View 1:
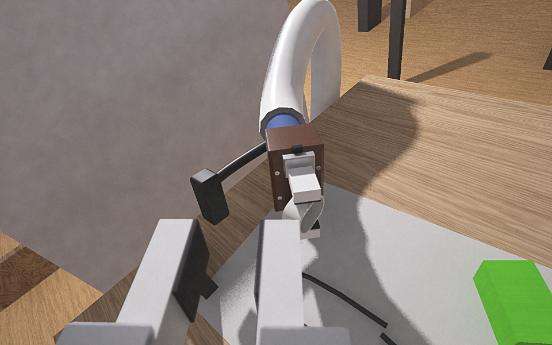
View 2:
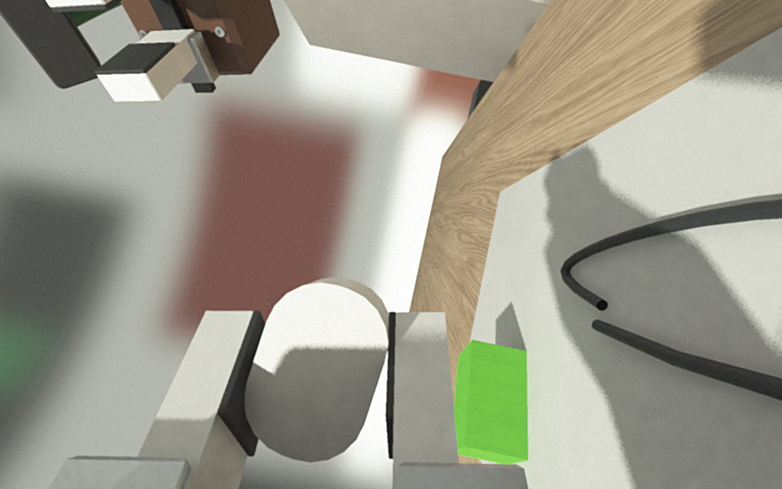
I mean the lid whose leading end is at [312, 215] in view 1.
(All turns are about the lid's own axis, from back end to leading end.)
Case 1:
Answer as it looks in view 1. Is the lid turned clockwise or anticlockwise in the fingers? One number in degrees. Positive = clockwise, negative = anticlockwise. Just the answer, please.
-18
